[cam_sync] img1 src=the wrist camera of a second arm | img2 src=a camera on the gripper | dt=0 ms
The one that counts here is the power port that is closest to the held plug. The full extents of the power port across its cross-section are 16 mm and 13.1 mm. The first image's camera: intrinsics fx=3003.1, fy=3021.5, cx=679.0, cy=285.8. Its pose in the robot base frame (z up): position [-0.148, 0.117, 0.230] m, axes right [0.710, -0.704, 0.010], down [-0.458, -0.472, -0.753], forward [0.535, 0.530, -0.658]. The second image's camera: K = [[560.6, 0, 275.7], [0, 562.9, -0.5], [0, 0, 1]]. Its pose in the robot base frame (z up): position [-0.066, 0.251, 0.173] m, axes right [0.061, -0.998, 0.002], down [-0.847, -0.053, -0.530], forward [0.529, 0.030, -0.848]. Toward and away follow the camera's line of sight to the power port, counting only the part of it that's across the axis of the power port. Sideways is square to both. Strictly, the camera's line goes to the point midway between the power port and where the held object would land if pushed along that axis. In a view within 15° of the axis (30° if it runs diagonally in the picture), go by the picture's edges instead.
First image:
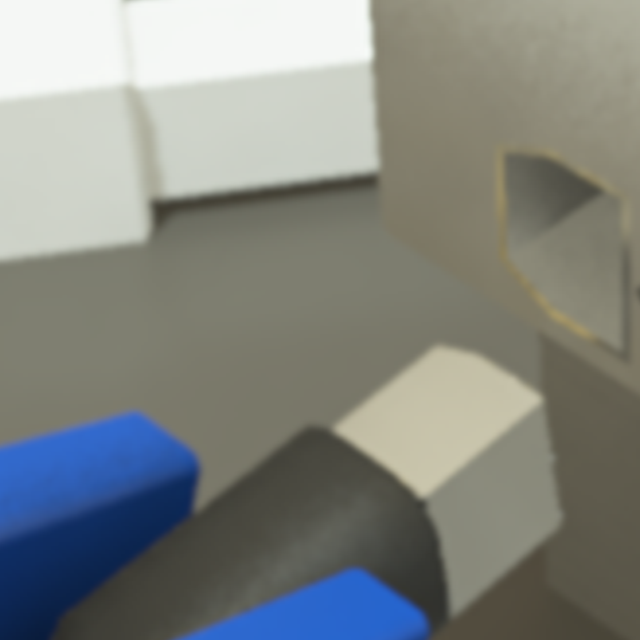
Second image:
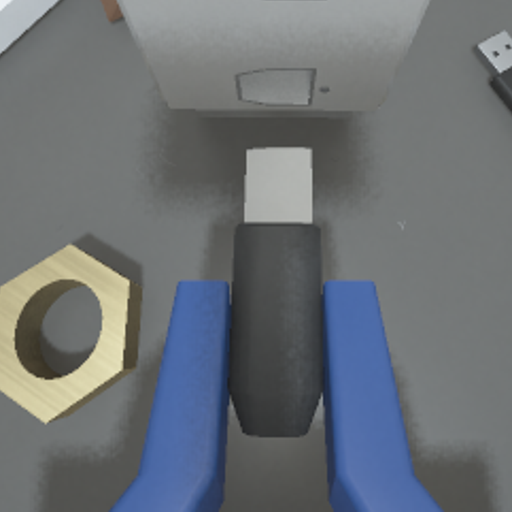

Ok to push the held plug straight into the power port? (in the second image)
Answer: No. Swing the held plug's rear end 5.7° closer to the camera, pivoting on its tip. Move the held plug 0.8 mm left and 13.6 mm closer to the camera. Then push it straight in.
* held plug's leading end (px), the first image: (499, 425)
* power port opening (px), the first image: (563, 241)
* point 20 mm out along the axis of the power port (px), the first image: (381, 366)
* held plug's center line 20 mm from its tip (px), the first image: (319, 573)
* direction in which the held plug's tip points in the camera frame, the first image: [0.68, -0.55, 0.49]
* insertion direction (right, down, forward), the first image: [0.67, -0.48, 0.56]
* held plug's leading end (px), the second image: (278, 154)
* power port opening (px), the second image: (275, 88)
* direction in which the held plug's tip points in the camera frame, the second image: [0.02, -0.90, 0.44]
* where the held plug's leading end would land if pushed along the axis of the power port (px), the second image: (279, 113)
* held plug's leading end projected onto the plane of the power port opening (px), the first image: (573, 372)
